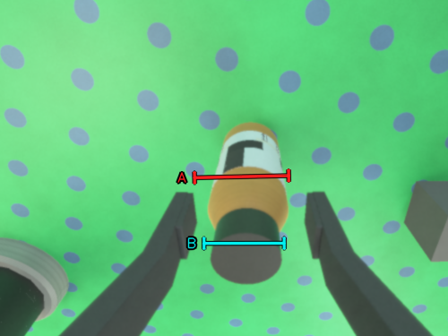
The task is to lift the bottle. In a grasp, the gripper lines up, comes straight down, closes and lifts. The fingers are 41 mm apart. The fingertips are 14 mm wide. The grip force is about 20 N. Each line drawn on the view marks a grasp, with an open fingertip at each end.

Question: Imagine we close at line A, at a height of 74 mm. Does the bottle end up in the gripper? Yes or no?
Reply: No
